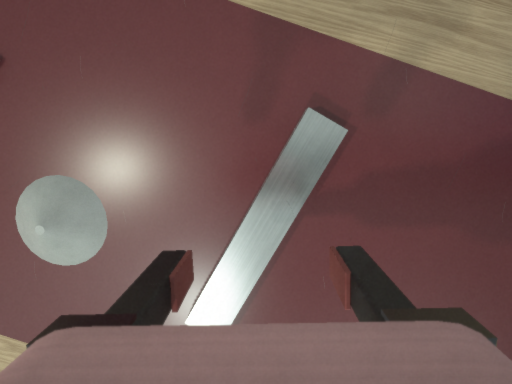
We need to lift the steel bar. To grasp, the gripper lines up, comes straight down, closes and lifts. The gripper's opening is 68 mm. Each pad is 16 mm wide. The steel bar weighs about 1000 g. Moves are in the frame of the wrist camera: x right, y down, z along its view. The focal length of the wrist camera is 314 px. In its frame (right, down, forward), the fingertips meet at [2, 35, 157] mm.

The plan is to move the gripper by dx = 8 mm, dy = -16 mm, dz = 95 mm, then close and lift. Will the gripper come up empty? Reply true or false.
true

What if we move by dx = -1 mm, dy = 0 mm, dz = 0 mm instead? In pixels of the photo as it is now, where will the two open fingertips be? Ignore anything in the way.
[192, 264] and [328, 261]

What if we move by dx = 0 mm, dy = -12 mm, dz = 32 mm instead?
[203, 233] and [316, 230]
